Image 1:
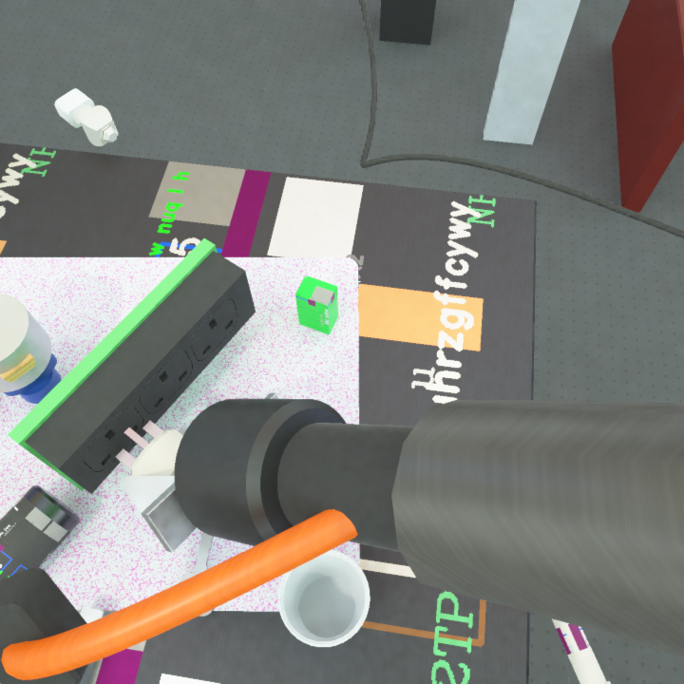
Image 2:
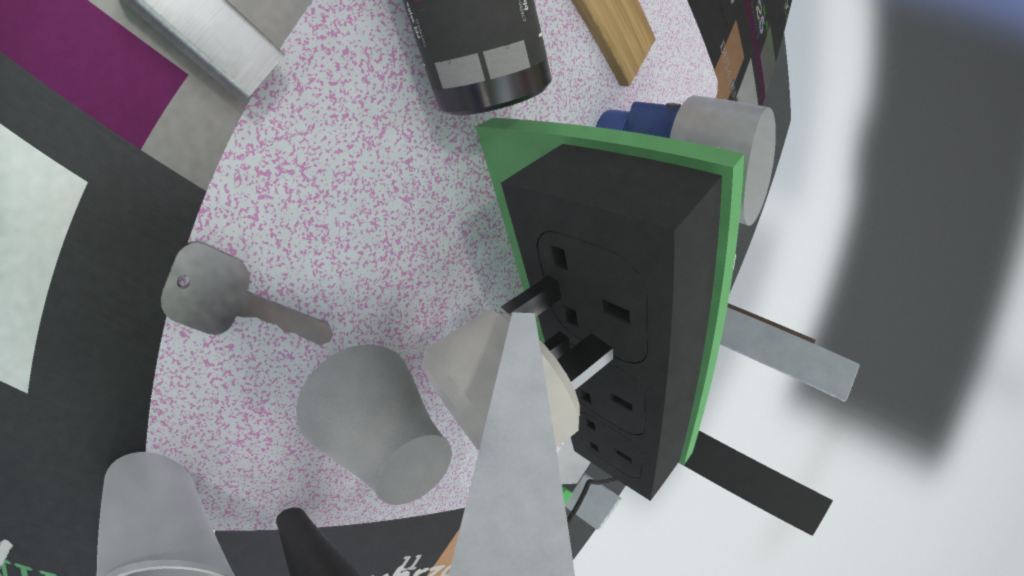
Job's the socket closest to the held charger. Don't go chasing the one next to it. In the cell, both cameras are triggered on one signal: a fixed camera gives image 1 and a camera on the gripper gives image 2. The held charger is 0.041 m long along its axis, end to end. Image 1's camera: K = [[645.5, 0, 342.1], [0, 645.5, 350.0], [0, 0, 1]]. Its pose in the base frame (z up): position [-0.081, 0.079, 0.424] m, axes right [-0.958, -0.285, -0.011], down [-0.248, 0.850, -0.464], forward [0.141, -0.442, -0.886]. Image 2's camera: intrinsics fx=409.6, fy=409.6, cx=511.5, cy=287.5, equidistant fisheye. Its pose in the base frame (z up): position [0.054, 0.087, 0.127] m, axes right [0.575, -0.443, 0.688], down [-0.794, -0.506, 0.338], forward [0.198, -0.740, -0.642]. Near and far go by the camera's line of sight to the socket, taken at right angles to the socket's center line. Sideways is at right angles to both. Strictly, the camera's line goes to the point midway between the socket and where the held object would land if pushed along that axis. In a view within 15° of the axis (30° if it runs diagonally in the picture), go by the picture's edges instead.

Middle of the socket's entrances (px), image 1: (114, 439)
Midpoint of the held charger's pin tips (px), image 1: (129, 434)
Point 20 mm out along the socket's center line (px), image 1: (140, 459)
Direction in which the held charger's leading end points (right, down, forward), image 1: [-0.79, -0.59, 0.15]
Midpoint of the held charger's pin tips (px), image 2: (584, 331)
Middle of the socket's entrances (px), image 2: (592, 301)
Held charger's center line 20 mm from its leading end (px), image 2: (527, 373)
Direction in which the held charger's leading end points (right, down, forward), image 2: [0.79, -0.51, 0.34]
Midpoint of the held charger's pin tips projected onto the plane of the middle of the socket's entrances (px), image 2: (594, 319)
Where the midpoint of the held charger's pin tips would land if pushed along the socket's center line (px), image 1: (123, 429)
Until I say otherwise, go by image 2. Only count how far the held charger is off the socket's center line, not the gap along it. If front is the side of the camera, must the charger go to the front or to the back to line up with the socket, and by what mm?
To the front, 6.0 mm.
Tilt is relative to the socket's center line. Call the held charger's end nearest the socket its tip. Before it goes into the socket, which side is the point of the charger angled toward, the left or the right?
It's angled toward the right.
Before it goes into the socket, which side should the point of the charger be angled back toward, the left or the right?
It should be angled back toward the left.
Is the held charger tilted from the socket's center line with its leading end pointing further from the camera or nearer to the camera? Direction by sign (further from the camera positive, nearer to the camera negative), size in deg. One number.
-4
